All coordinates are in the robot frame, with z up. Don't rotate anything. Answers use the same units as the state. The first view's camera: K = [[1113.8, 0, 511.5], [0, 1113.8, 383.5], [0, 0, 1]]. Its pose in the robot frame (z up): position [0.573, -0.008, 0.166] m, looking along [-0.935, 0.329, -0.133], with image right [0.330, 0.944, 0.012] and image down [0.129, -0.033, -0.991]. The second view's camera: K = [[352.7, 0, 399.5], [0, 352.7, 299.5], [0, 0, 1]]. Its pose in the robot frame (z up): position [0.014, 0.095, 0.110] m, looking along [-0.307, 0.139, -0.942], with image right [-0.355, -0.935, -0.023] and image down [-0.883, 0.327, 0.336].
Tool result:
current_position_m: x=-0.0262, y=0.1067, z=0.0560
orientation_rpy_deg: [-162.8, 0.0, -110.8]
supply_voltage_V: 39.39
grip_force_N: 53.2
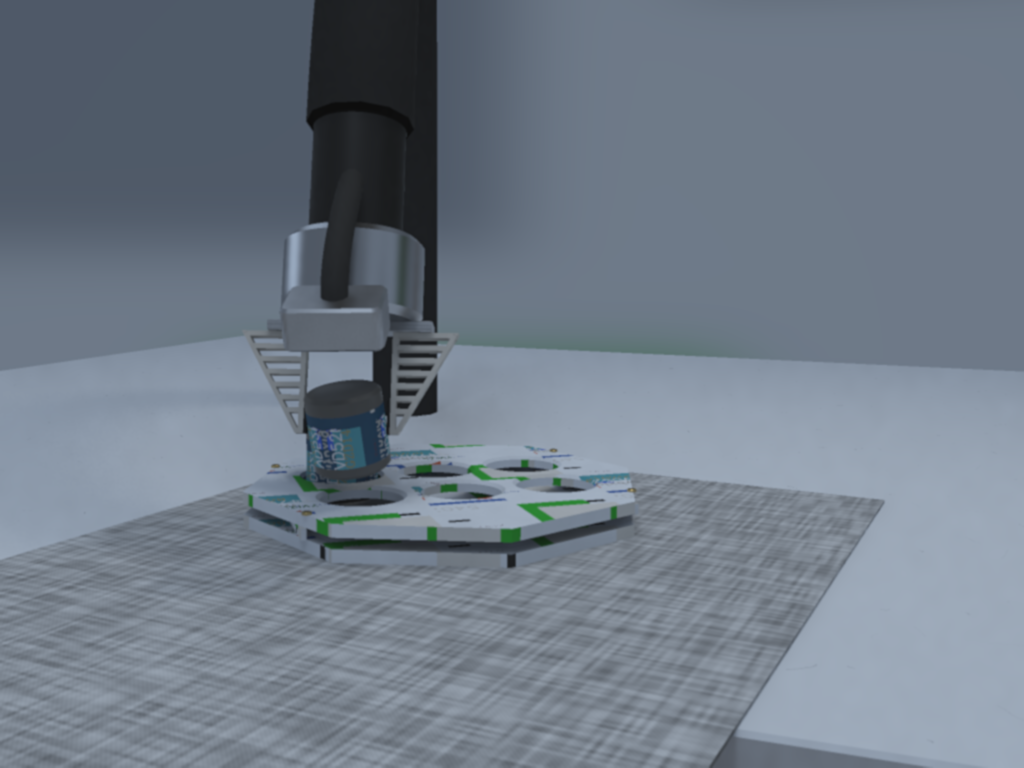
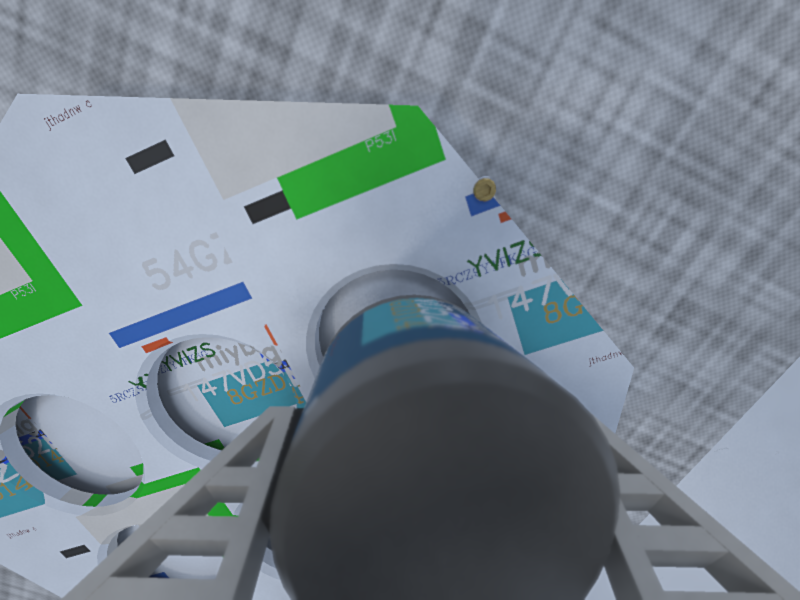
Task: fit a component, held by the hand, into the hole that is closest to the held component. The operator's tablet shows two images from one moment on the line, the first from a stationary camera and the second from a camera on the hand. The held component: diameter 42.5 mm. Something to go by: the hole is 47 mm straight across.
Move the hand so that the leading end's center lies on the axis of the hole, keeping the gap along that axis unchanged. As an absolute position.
x=-0.0255, y=0.1110, z=0.0560

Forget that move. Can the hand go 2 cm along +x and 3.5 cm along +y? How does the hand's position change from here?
x=0.0200, y=0.0350, z=0.0000

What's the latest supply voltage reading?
39.39 V
